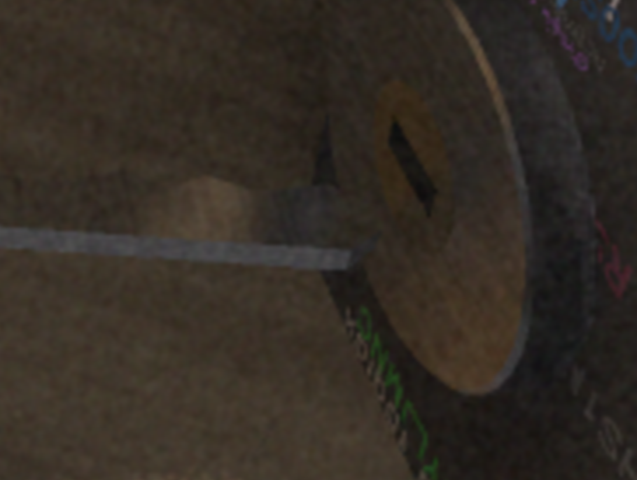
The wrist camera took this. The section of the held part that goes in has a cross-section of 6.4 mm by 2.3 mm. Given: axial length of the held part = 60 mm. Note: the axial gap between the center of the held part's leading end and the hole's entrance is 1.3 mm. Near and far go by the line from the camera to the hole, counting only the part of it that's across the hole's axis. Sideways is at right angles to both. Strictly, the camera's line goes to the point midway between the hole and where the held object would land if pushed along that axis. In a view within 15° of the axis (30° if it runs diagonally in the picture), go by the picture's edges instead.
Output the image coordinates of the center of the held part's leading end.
(374, 228)
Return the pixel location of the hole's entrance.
(411, 166)
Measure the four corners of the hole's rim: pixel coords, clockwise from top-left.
(395, 115), (437, 190), (429, 218), (387, 143)
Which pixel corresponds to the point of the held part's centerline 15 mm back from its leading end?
(181, 215)
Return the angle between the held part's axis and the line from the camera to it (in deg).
67
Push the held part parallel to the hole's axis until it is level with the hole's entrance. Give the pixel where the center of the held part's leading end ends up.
(391, 226)
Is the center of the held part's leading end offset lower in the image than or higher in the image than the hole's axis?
lower
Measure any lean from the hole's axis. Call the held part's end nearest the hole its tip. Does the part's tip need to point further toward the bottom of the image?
No
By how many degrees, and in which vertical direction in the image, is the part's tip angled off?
8° down
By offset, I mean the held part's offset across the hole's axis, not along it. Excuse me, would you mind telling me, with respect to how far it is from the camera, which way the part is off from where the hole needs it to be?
Too far from the camera
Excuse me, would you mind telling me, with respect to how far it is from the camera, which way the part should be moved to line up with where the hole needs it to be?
Nearer the camera
